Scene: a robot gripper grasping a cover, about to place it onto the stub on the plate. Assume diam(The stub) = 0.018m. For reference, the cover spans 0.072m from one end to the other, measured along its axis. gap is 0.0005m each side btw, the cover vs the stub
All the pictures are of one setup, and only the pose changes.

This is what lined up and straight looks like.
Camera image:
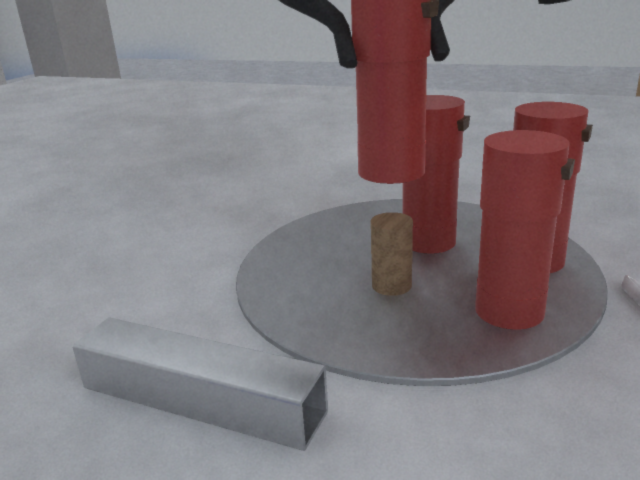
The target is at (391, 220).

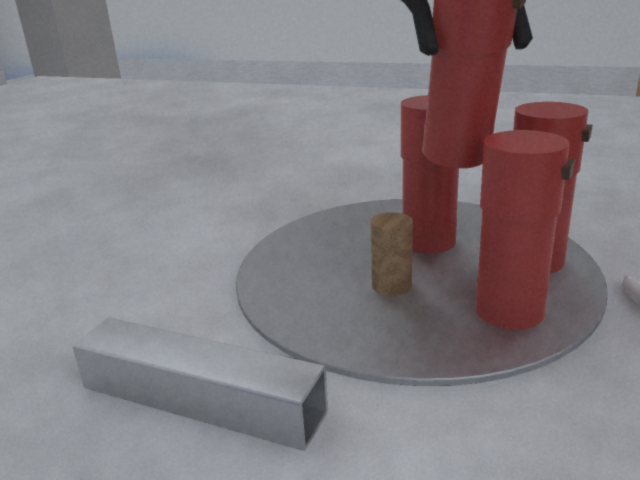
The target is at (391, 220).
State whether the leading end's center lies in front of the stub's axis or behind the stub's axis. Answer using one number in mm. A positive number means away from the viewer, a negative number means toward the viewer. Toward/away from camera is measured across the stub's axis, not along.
9.2
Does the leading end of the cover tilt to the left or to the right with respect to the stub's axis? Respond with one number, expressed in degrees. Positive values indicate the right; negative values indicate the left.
-4
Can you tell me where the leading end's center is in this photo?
(455, 152)
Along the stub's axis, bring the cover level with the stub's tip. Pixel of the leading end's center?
(452, 212)
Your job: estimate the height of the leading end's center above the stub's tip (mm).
27.2
